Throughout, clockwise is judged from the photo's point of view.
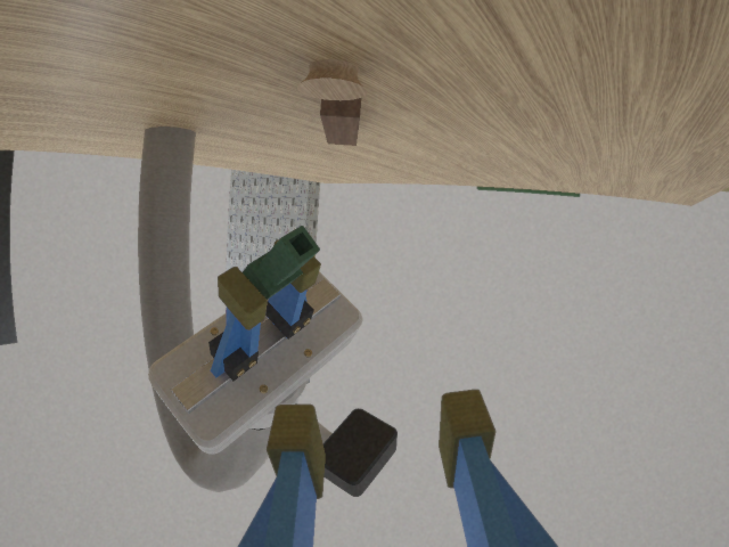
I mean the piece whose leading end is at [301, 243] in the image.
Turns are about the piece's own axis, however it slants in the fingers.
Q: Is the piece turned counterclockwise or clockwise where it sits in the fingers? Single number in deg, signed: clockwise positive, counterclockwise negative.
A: -1
